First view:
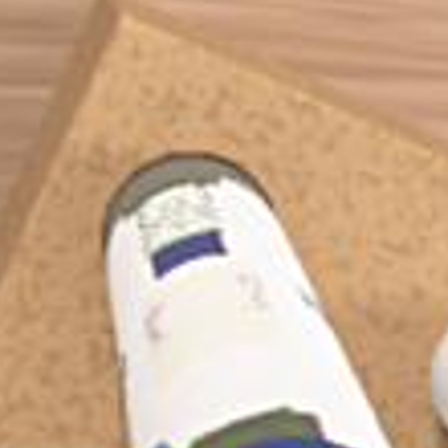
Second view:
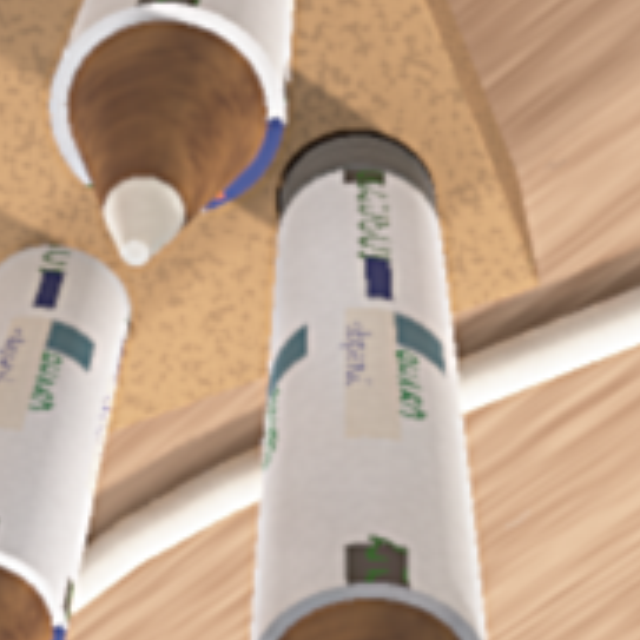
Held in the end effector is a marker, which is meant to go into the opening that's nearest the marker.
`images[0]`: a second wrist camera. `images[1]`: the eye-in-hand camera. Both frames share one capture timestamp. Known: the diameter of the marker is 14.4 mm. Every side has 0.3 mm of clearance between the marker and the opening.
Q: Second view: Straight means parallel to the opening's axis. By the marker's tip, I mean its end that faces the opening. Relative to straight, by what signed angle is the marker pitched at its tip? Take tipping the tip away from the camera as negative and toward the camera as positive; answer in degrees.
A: -2°

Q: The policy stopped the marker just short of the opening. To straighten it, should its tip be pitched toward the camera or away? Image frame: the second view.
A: Its tip should be pitched toward the camera.
